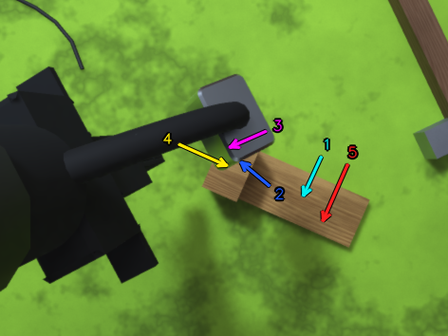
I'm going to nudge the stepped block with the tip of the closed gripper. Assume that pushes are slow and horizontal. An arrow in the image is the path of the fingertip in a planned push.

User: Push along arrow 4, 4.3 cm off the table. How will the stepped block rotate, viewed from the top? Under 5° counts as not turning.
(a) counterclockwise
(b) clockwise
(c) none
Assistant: c
